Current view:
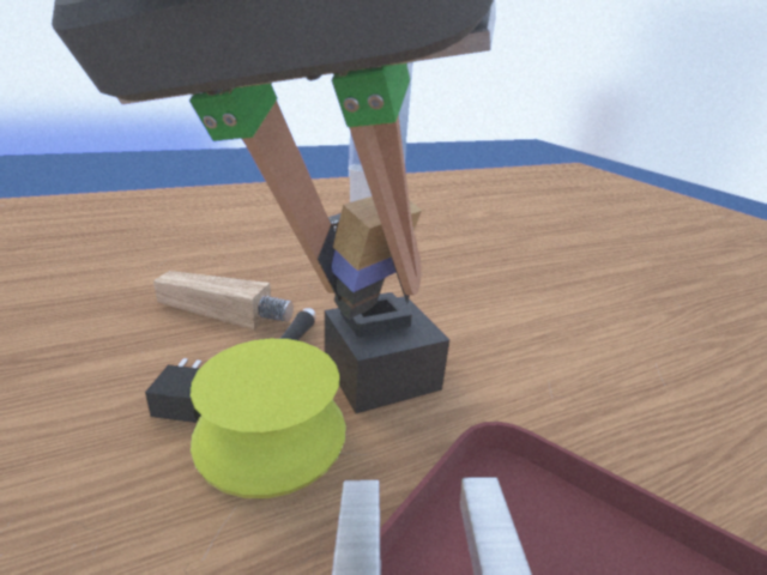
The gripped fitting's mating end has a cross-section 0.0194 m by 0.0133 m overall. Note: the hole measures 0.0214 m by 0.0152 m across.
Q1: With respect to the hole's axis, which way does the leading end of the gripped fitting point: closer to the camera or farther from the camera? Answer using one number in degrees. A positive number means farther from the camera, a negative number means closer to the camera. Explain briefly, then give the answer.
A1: If it were straight, the gripped fitting would be seen about 59° from end-on
It's seen about 44° from end-on
Its back end leans 59 - 44 = 15° closer to the camera, so its leading end points farther from the camera
=> 15
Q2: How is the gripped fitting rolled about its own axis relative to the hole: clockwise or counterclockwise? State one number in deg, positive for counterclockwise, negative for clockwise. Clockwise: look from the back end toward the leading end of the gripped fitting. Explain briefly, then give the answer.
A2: Across its leading end, its midline runs from [347, 304] to [358, 315]
Matched to the hole, that would run from [350, 303] to [355, 315]
So it's rolled about 20° counterclockwise
=> 20
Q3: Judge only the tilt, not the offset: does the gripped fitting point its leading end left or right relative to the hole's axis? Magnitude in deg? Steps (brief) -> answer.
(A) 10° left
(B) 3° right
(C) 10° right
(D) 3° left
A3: Leading end at [352, 309]
50 mm back along its center line: [374, 238]
If it were straight, that would be at [356, 222]
The difference has a component of 19.1 px right
At about 2.09 px/mm, that's 19.1 / 2.09 = 9.1 mm
Its back end leans asin(9.1 / 50) = 10° that way, so its leading end points left
=> A
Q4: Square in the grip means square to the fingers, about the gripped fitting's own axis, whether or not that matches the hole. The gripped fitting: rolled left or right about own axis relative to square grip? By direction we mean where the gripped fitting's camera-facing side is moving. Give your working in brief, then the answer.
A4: Across its leading end, its midline runs from [347, 304] to [358, 315]
Square in the fingers, that would run from [345, 306] to [360, 312]
So it's rolled about 32° left
=> left
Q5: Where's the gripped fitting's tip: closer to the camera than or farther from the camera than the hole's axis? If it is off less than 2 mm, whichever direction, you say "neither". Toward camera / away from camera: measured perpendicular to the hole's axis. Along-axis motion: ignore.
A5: closer
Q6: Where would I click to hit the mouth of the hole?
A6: [376, 306]
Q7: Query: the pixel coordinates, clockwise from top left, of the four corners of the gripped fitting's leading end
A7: [338, 308], [356, 300], [367, 310], [348, 319]
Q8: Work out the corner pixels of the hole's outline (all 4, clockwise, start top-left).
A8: [354, 303], [387, 297], [398, 310], [364, 316]
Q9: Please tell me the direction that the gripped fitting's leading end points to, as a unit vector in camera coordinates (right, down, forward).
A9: [-0.25, 0.70, 0.67]
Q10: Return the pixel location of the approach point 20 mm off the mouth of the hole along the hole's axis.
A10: [378, 276]
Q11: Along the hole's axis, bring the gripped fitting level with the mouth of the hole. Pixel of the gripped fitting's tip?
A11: [352, 322]
